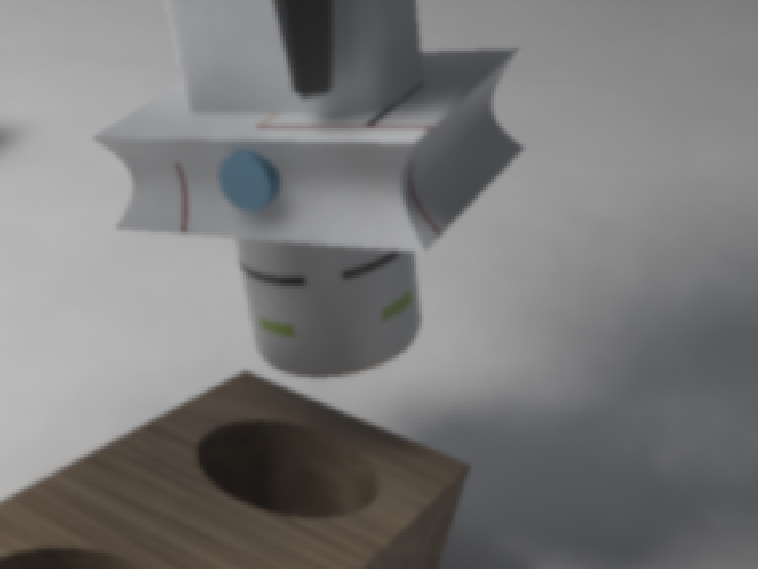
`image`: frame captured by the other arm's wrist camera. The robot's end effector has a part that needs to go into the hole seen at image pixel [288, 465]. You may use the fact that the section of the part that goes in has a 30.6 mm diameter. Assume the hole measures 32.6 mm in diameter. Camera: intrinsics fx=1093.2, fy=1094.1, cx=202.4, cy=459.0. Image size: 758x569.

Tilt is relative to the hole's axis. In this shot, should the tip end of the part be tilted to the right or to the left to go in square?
It should be tilted to the left.
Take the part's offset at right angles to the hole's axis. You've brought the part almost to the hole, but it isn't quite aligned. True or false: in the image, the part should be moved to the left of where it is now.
True
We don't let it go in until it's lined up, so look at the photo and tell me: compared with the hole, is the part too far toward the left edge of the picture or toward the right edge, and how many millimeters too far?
Toward the right edge, 4 mm
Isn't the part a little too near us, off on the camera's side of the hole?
No
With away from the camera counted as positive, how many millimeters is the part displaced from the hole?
22 mm
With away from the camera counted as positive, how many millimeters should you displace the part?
-22 mm
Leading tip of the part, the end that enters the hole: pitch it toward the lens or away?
Toward the lens
